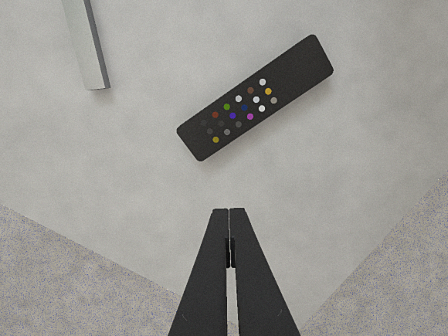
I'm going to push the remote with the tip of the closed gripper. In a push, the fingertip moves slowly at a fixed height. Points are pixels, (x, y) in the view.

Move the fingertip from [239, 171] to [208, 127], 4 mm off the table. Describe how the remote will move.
It slides, and turns clockwise by about 20° (seen from above).
